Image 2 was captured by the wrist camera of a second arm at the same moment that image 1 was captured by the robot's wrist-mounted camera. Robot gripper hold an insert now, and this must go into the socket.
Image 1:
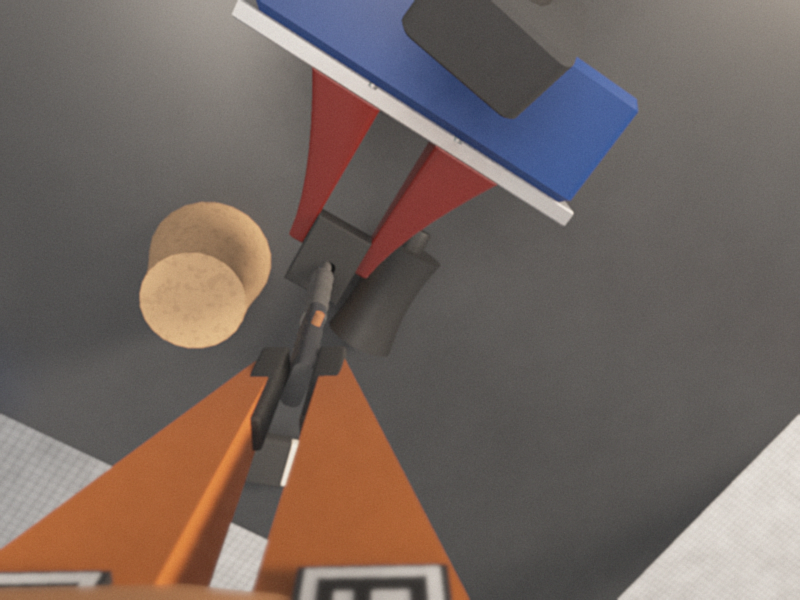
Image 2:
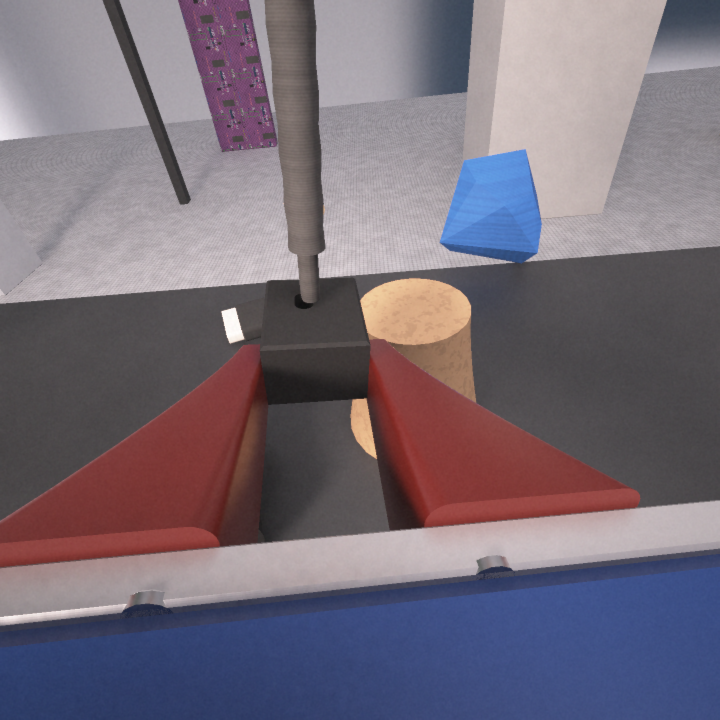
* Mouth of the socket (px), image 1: (328, 271)
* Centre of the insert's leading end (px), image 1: (324, 269)
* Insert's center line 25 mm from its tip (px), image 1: (319, 291)
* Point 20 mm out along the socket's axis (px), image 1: (324, 285)
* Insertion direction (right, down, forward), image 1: [-0.05, -0.30, 0.95]
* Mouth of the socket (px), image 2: (304, 300)
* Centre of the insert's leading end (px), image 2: (310, 296)
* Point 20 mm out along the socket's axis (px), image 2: (298, 214)
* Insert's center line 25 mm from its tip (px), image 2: (302, 180)
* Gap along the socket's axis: 1.3 mm
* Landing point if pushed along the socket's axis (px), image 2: (310, 300)
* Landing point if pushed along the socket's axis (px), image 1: (324, 268)

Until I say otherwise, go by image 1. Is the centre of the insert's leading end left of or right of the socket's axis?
Left

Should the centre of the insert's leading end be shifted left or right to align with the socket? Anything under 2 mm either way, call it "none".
none

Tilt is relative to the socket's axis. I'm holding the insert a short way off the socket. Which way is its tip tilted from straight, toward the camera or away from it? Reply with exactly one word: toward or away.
toward

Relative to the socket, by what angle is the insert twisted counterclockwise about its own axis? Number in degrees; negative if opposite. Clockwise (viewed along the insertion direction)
6

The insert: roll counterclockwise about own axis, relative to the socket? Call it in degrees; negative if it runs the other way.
6

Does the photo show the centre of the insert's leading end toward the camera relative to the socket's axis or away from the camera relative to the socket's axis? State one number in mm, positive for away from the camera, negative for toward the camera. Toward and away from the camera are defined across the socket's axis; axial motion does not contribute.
-0.5

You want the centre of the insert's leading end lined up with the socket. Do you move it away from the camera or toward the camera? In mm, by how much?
0.5 mm away

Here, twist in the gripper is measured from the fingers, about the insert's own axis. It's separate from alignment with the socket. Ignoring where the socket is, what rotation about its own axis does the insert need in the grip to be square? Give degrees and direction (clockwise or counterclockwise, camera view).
25° counterclockwise

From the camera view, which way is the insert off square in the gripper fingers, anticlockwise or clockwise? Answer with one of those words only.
clockwise
